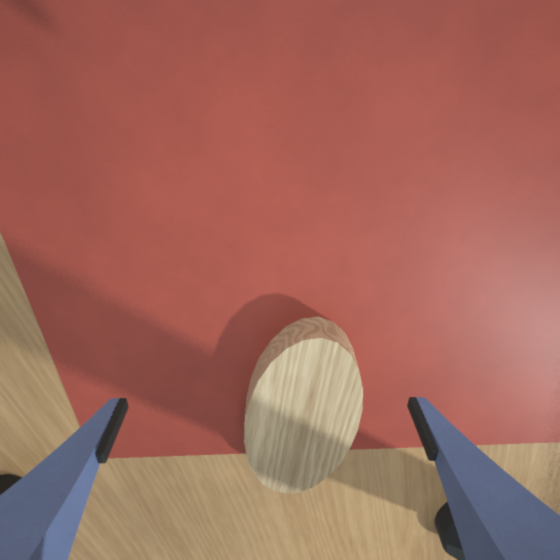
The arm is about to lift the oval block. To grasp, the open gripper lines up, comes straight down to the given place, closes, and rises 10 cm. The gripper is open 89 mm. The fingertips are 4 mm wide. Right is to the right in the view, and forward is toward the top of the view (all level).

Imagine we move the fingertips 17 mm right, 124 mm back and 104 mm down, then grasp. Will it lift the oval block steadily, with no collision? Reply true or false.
true
